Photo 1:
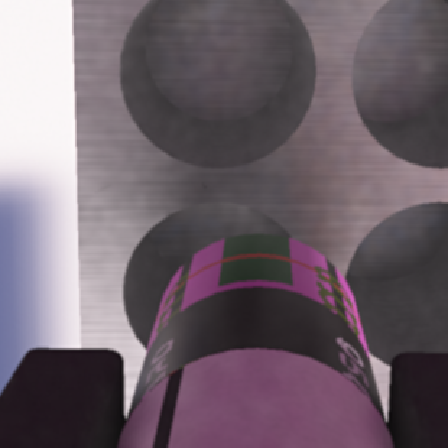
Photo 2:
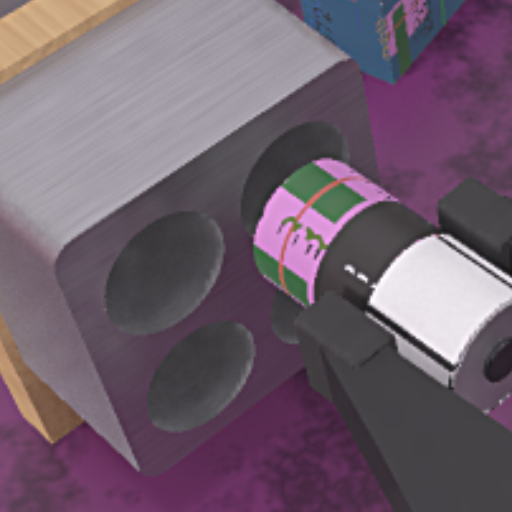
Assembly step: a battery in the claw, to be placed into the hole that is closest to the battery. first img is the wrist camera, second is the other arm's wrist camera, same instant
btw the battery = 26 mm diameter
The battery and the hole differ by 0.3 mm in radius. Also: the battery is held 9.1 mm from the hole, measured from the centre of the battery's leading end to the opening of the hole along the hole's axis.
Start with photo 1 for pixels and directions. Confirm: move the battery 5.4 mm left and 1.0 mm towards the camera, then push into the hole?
Not yet. Swing the battery's rear end 3° right, pivoting on its leading end. Then make that move, and slide it straight in.
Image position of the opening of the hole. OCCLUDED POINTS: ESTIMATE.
[217, 292]
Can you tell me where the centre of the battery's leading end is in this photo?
[258, 327]
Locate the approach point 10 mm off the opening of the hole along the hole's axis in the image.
[216, 325]
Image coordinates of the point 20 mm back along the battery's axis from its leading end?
[256, 420]
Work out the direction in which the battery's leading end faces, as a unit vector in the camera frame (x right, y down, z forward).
[-0.01, -0.18, 0.98]
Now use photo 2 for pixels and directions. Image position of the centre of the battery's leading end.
[305, 221]
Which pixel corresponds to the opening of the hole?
[296, 183]
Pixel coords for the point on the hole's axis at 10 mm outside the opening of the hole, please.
[330, 210]
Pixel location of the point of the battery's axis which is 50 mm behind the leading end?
[499, 357]
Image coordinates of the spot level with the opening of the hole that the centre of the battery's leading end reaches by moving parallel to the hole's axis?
[273, 195]
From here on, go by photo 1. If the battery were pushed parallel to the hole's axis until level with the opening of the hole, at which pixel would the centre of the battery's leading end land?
[255, 297]
